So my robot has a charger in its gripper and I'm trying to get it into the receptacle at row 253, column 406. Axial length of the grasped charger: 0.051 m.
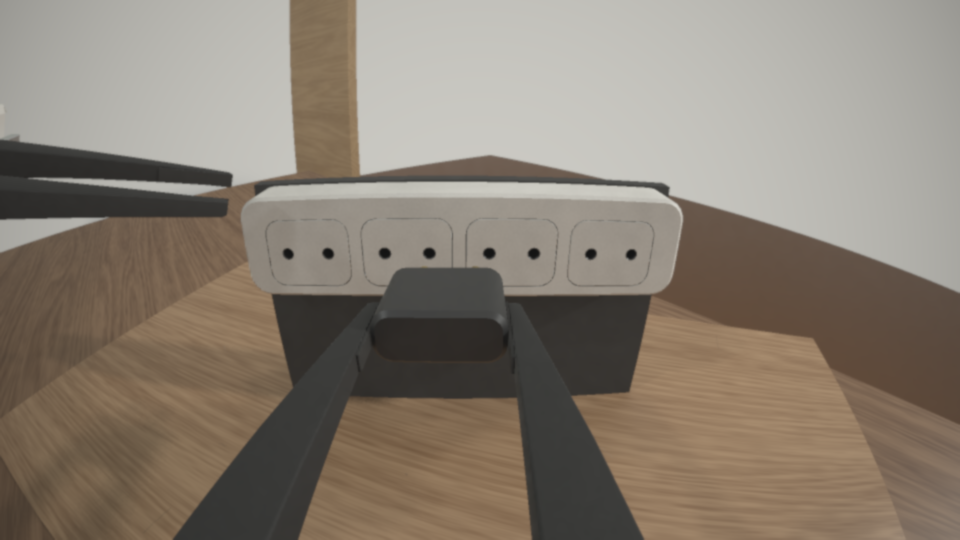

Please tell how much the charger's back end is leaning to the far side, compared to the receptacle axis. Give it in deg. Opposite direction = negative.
-2

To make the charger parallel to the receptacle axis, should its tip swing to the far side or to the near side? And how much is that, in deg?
2 deg to the near side

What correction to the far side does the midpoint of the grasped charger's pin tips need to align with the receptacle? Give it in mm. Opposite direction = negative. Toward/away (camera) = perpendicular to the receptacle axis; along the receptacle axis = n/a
5.6

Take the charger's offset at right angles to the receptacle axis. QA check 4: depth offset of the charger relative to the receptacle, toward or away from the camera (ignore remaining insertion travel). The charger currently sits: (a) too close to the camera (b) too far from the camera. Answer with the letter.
a

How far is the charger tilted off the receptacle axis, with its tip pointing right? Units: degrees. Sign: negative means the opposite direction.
3

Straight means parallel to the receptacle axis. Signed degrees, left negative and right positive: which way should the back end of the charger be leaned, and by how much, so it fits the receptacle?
+3°
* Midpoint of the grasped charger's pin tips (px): (449, 270)
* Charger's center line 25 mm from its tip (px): (445, 299)
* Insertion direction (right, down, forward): [-0.04, -0.41, 0.91]
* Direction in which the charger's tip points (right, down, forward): [0.00, -0.36, 0.93]
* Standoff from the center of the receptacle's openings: 22.0 mm
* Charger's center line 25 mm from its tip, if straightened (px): (448, 302)
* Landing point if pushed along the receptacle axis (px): (451, 249)
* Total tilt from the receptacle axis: 4 deg
